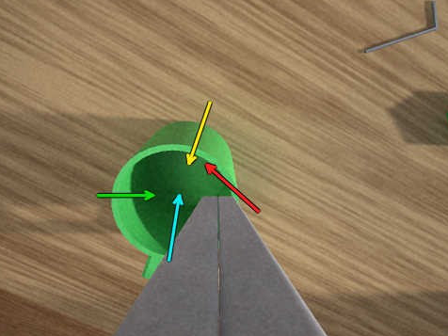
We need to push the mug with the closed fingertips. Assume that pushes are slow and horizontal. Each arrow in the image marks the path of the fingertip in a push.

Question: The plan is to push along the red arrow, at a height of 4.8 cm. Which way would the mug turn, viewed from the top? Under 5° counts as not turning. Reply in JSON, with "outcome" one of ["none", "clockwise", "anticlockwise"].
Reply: {"outcome": "anticlockwise"}
